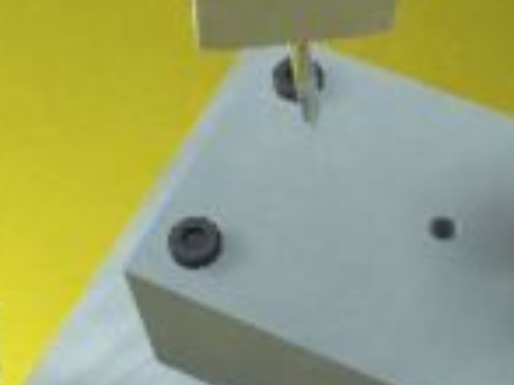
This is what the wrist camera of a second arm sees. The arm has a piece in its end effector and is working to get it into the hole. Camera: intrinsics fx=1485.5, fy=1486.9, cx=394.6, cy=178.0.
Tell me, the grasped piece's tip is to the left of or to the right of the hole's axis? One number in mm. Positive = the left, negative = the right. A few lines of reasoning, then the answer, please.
Tip at [313, 129], hole at [444, 227]
Gap along the axis ≈ 20.9 mm
Pushed straight in, it lands at [328, 244]
Its miss has a component of 116.6 px to the left
Scale that way ≈ 9.76 px/mm
Offset = 116.6 / 9.76 = 11.9 mm
So: +11.9
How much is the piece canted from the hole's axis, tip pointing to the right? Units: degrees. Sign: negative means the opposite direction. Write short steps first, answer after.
Tip at [313, 129]
10 mm back along its center line: [302, 59]
If it were straight, that would be at [305, 62]
The difference has a component of 3.2 px to the left
At about 11.82 px/mm, that's 3.2 / 11.82 = 0.3 mm
Its tail end leans asin(0.3 / 10) = 2° that way, so its tip points to the right
So: +2
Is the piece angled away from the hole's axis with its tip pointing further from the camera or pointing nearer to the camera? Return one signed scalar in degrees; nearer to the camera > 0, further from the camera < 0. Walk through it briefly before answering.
If it were straight, the piece would be seen about 34° from end-on
It's seen about 37° from end-on
Its tail end leans 37 - 34 = 3° further from the camera, so its tip points nearer to the camera
So: +3
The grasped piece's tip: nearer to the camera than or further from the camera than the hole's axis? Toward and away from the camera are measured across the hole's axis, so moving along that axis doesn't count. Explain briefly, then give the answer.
Tip at [313, 129], hole at [444, 227]
Gap along the axis ≈ 20.9 mm
Pushed straight in, it lands at [328, 244]
Its miss has a component of 9.5 px nearer to the camera
Scale that way ≈ 8.46 px/mm
Offset = 9.5 / 8.46 = 1.1 mm
So: Nearer
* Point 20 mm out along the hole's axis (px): [444, 116]
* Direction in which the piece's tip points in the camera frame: [0.05, 0.56, 0.83]
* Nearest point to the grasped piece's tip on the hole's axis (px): [444, 111]
